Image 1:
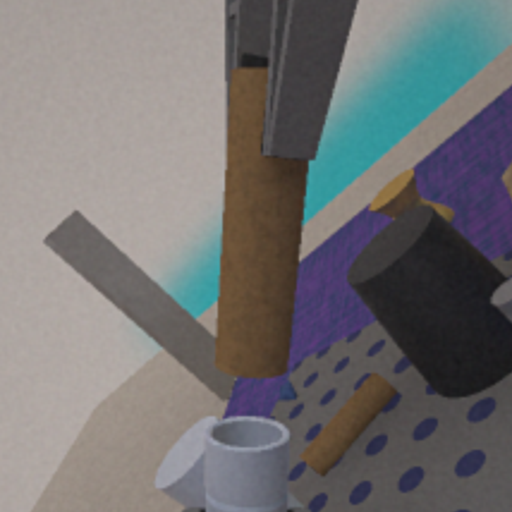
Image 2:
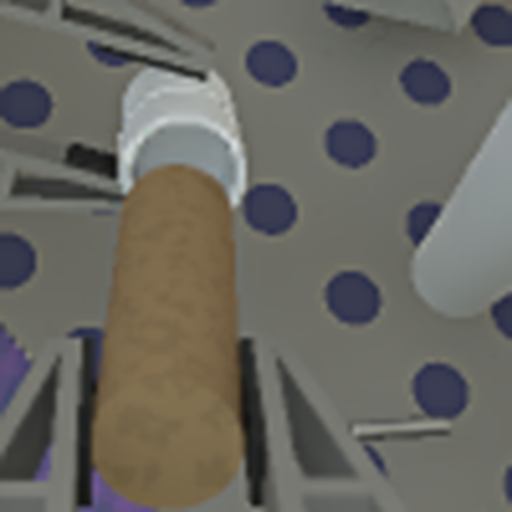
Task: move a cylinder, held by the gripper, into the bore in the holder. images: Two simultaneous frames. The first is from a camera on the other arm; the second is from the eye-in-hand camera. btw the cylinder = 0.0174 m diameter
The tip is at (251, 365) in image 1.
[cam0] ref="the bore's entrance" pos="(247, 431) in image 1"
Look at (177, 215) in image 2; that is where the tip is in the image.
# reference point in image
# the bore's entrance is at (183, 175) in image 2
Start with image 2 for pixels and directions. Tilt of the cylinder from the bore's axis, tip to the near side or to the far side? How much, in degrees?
3 degrees to the near side
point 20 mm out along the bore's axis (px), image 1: (247, 353)
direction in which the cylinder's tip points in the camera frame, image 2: [0.04, -0.34, 0.94]
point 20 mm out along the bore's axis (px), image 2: (188, 219)
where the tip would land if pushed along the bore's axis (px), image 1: (250, 434)
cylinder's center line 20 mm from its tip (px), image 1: (257, 281)
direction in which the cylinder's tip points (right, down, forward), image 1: [-0.06, 0.93, 0.37]
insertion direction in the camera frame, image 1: [0.00, 0.94, 0.34]
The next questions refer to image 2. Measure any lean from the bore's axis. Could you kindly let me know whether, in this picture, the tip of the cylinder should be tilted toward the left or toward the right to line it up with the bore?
The tip should be tilted toward the left.
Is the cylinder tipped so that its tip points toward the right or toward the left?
Its tip points toward the right.
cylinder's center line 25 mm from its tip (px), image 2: (173, 291)
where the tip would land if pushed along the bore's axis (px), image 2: (173, 177)
